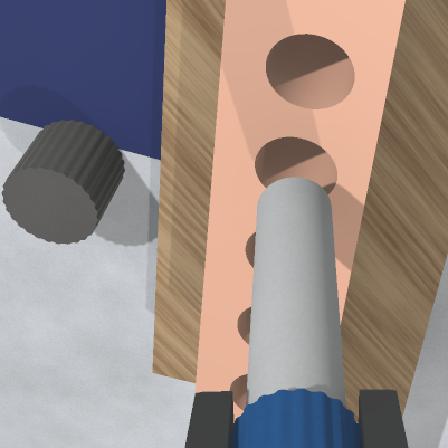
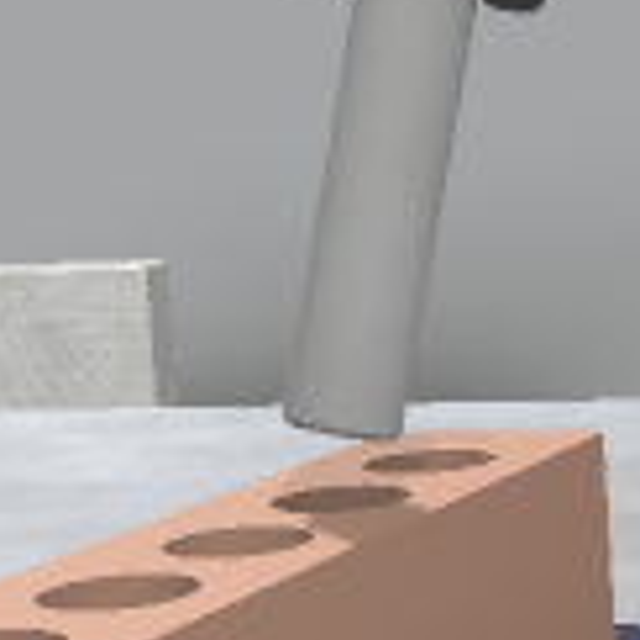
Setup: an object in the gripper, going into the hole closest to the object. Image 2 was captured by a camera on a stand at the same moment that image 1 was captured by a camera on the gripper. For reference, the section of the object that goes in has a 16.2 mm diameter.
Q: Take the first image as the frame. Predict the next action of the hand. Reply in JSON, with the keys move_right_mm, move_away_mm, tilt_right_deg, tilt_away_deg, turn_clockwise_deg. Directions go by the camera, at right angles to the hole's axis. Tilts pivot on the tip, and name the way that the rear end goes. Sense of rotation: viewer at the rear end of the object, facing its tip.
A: {"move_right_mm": -1.9, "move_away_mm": -1.8, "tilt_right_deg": -9, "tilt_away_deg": 11, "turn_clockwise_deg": 0}
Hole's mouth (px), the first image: x=295, y=170
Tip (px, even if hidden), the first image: x=294, y=206
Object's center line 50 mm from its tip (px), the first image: x=295, y=374
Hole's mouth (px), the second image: x=340, y=498
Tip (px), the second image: x=340, y=432
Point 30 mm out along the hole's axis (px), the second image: x=324, y=273
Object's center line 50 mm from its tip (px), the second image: x=405, y=55
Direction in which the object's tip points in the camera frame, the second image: [-0.17, 0.98, 0.02]
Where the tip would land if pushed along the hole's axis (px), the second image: x=345, y=501
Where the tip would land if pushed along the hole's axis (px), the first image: x=302, y=178
